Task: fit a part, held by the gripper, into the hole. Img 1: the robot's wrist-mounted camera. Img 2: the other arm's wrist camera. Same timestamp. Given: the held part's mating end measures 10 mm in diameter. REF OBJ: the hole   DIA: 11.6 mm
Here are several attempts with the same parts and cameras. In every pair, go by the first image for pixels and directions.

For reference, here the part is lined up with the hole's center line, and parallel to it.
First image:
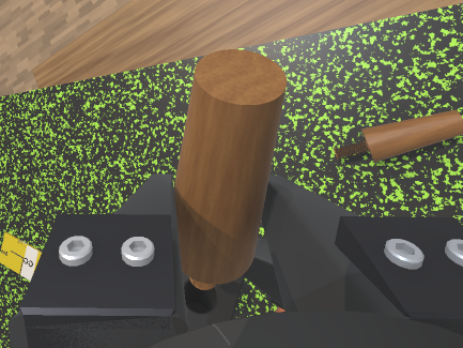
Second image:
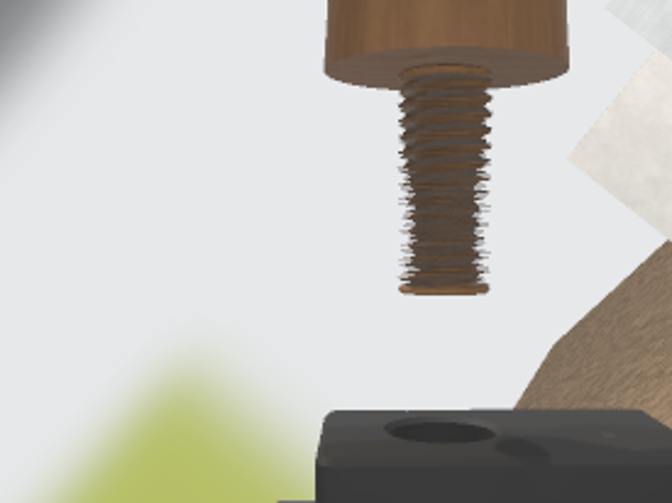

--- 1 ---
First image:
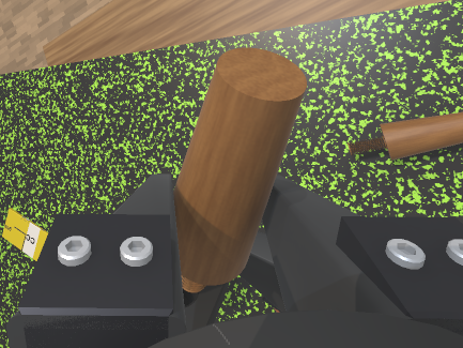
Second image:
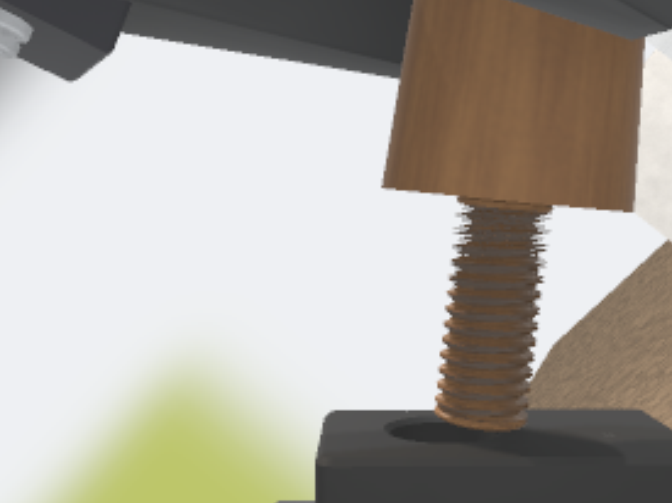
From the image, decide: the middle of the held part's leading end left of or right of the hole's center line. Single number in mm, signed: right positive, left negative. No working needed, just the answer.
3.4

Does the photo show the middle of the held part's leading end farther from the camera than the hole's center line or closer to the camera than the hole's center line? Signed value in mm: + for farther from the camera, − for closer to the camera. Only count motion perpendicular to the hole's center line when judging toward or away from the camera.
2.7

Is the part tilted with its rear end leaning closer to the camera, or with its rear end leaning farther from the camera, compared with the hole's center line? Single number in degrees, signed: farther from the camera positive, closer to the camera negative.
4

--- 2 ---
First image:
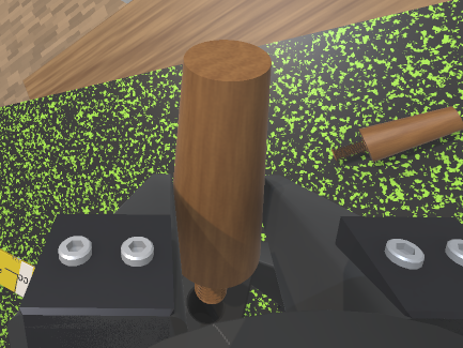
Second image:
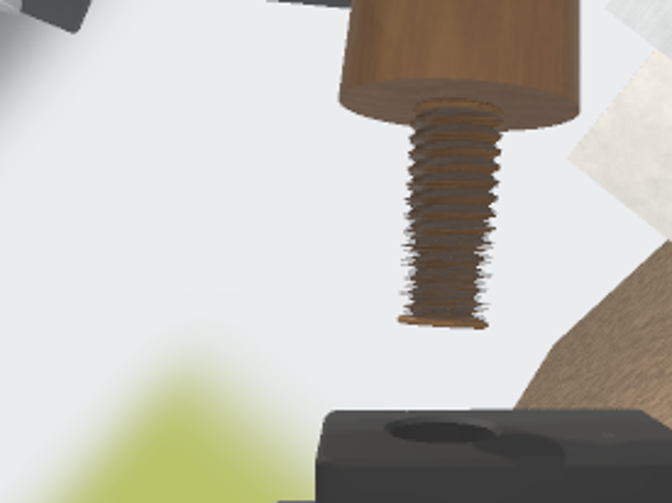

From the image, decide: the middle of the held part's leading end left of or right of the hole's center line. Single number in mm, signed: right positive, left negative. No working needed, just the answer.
0.6

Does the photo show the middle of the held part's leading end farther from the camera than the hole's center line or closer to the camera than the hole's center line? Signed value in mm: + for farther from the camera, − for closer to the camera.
-0.3

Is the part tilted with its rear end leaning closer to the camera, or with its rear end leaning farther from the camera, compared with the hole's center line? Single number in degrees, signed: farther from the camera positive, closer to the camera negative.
4

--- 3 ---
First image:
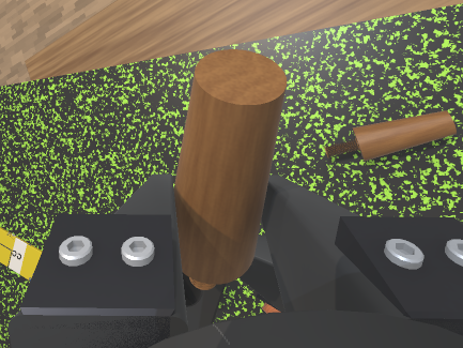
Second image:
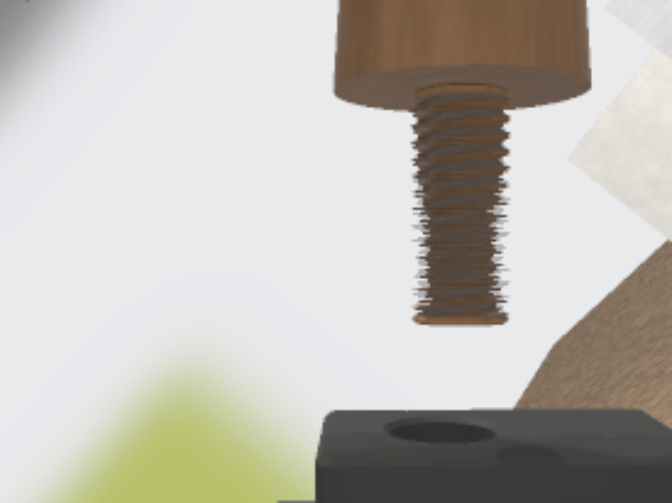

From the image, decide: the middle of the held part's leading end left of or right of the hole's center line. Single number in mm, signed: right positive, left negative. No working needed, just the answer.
5.1

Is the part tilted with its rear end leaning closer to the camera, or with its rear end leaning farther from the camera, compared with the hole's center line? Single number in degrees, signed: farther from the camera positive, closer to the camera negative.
0
